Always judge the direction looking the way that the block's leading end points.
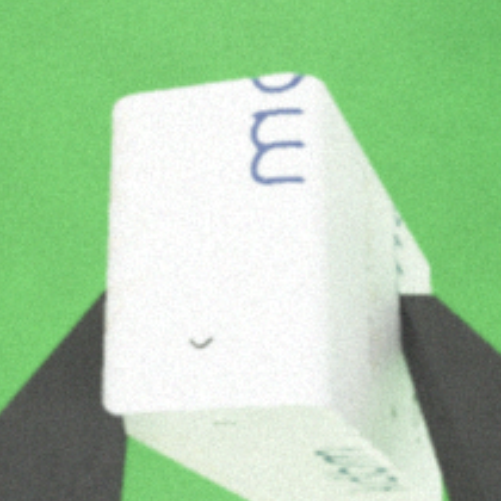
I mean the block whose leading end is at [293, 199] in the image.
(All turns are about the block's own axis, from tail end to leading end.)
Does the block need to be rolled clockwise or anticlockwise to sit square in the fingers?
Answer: Clockwise
